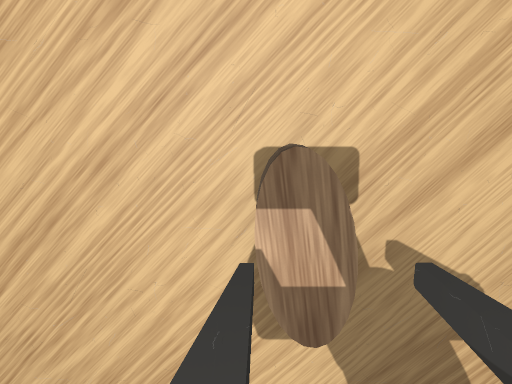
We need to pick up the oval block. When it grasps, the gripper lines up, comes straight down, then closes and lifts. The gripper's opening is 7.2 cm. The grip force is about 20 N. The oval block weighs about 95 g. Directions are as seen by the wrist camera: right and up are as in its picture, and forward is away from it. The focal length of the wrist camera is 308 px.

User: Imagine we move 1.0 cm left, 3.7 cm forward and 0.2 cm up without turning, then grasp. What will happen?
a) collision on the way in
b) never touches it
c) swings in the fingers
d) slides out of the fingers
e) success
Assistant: e
